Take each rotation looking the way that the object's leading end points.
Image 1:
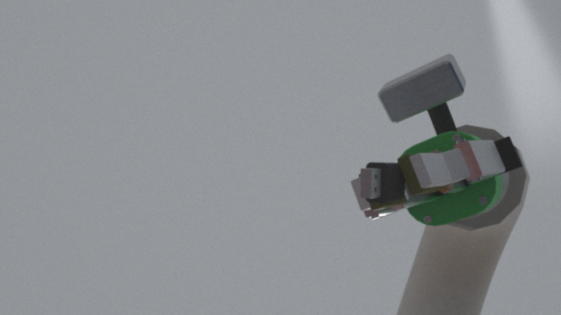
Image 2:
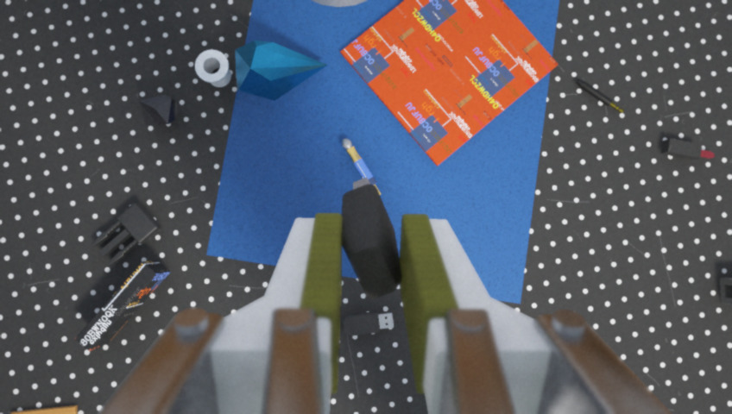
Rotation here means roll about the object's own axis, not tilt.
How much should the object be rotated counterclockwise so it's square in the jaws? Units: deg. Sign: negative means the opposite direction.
-23

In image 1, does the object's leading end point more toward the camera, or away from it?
toward

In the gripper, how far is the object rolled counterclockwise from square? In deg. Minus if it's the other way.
23
